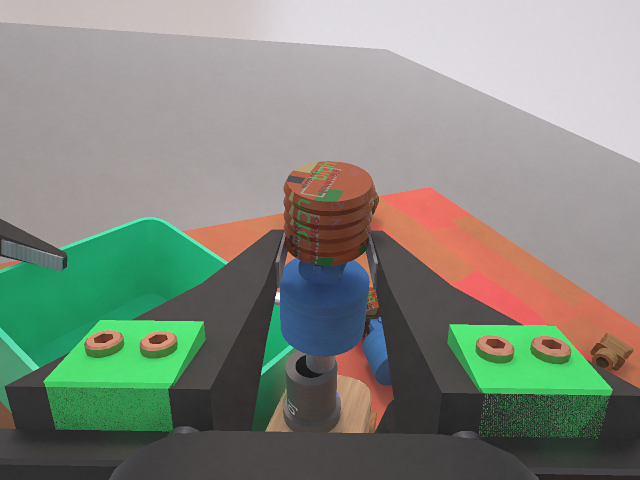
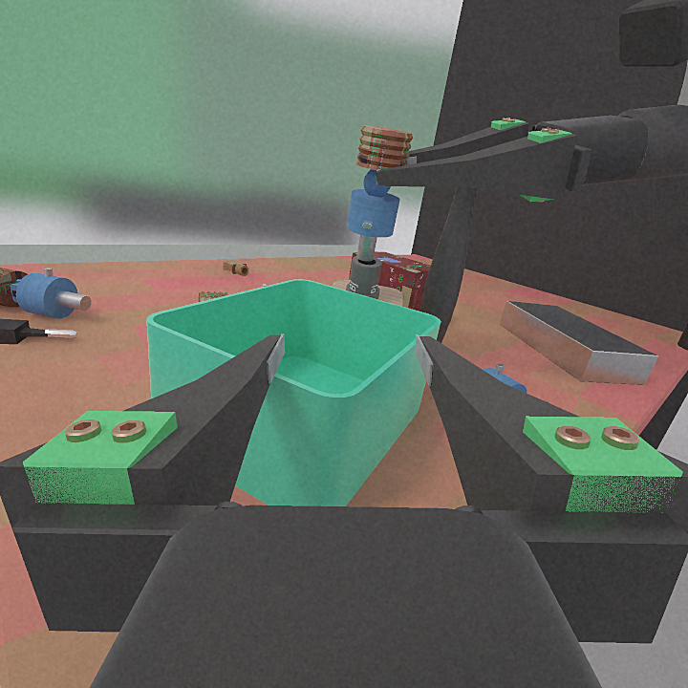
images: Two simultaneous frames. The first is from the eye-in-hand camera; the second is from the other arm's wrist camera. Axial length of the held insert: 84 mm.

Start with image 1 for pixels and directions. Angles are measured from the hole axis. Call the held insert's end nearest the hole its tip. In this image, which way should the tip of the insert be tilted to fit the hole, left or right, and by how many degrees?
Right, 2 degrees
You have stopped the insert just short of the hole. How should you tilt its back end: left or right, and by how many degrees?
Left, 2°
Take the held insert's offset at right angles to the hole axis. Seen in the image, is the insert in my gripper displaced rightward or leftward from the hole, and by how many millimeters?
Rightward, 3.7 mm
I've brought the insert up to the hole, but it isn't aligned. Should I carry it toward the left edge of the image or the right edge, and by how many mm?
The left edge, 3.7 mm
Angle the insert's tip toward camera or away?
toward
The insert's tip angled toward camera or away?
away
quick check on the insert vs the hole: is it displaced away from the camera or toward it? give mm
away from the camera, 1.1 mm
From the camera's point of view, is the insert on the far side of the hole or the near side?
The far side
